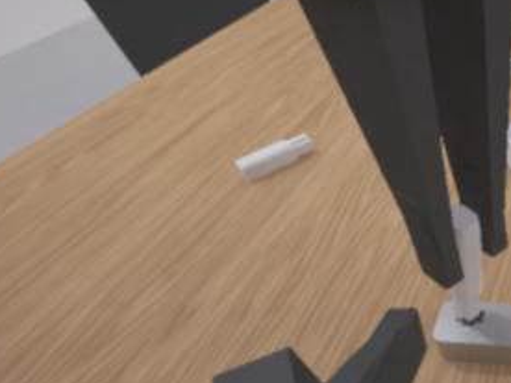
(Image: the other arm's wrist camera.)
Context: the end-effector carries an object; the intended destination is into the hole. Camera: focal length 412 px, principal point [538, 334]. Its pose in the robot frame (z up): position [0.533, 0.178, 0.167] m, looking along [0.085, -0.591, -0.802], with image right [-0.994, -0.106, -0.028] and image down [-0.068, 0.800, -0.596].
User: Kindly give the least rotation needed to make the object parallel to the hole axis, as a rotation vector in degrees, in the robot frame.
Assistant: [-2, 6, 0]

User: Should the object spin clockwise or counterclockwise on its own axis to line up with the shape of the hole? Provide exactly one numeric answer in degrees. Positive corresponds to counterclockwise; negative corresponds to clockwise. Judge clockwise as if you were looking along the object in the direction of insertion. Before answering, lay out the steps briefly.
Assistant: Across its tip, its midline runs from [458, 315] to [473, 306]
Matched to the hole, that would run from [464, 318] to [468, 304]
So it's rolled about 37° clockwise
Answer: 37

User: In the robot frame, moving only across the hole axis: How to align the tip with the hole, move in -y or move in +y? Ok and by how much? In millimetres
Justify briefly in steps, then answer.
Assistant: Move right ≈ 1.3 mm, along [-0.92, -0.39, 0.00]
Move away from the camera ≈ -1.5 mm, along [0.39, -0.92, 0.00]
y: 1.3 × -0.39 + -1.5 × -0.92 = 0.9 mm
Answer: +y, 0.9 mm
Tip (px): [466, 311]
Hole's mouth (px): [470, 315]
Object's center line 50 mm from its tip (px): [458, 224]
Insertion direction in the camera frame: [0.03, 0.60, 0.80]
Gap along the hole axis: 2.2 mm
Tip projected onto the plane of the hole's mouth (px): [466, 314]
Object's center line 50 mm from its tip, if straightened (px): [443, 225]
